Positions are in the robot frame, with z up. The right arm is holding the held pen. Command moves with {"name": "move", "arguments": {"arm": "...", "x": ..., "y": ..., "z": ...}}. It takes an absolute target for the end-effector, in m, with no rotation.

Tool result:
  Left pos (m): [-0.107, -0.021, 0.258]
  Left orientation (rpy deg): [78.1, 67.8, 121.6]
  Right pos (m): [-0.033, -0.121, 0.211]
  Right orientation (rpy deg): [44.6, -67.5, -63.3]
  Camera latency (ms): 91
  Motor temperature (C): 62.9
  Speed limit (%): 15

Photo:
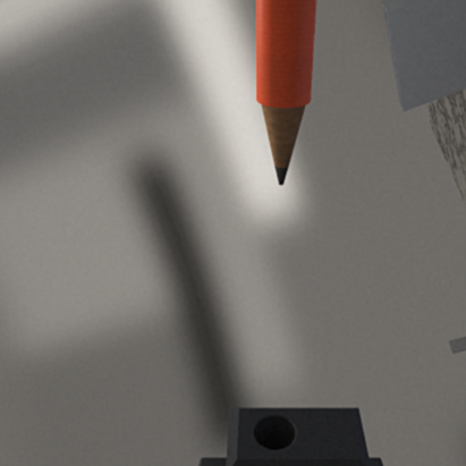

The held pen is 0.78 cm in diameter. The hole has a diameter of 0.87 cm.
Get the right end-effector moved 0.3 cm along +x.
{"name": "move", "arguments": {"arm": "right", "x": -0.030, "y": -0.121, "z": 0.211}}
